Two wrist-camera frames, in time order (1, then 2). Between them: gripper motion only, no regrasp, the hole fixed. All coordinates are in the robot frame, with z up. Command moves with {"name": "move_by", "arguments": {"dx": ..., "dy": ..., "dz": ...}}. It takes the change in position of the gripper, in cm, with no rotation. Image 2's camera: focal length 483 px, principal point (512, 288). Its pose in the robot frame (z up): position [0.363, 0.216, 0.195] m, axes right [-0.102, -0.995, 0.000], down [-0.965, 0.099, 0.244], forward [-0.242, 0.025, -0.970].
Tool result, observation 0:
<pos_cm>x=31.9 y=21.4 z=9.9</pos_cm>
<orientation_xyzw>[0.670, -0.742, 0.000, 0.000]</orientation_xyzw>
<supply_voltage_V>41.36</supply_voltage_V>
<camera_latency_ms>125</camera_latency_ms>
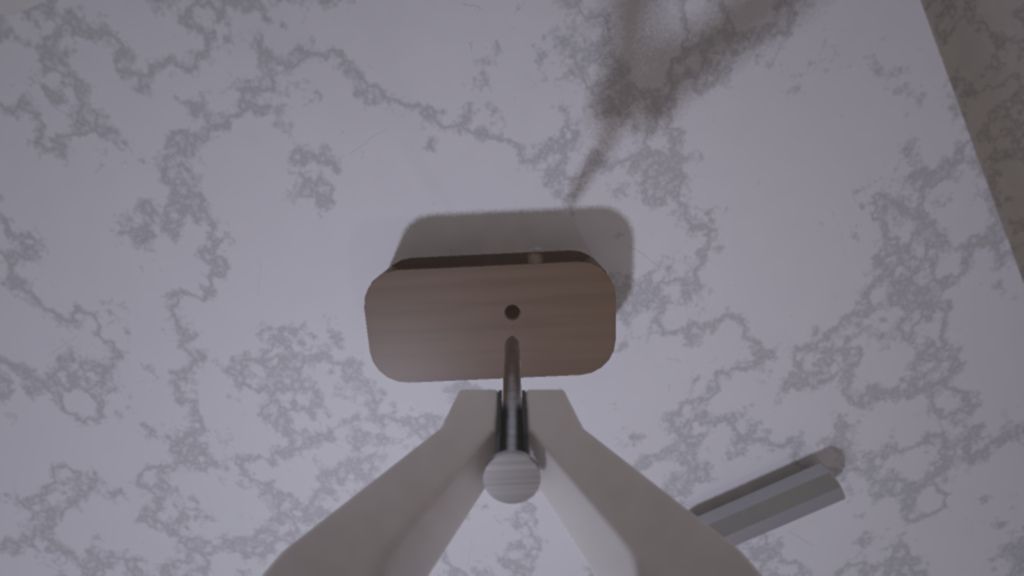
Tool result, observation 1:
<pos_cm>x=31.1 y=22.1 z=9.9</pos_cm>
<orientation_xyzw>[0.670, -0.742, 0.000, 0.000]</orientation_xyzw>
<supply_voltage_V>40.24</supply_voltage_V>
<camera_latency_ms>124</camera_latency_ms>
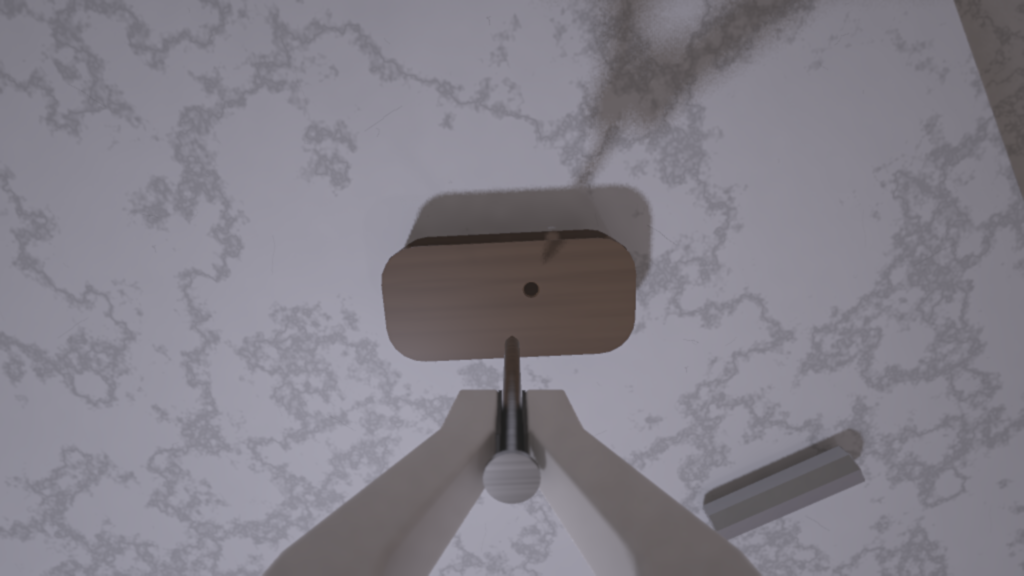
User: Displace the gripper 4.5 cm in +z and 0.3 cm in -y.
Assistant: {"name": "move_by", "arguments": {"dx": 0.0, "dy": -0.3, "dz": 4.5}}
